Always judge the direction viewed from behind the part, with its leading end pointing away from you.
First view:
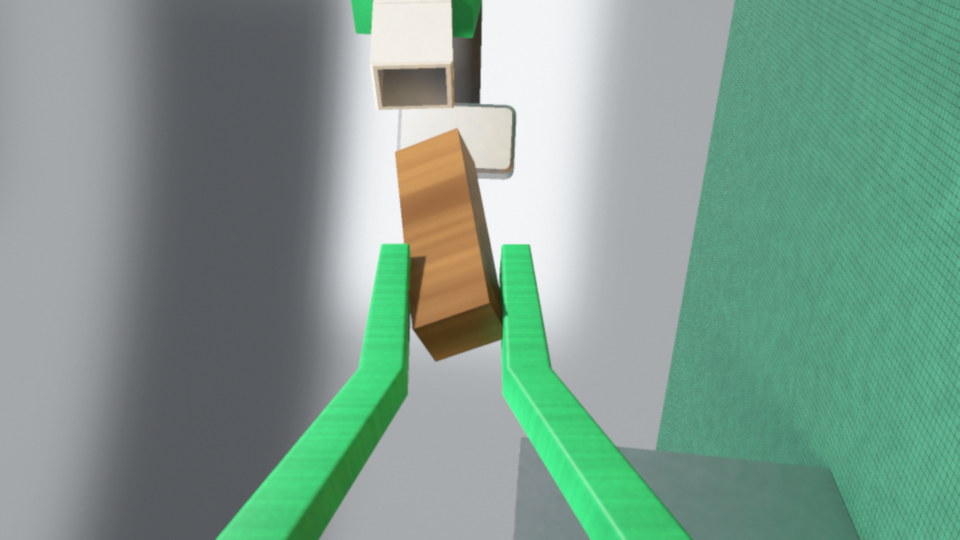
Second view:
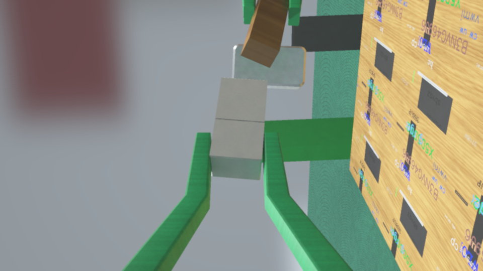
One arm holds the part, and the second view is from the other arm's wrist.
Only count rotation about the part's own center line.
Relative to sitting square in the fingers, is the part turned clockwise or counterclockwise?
counterclockwise
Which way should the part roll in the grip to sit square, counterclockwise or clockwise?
clockwise
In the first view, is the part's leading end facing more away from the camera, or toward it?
away
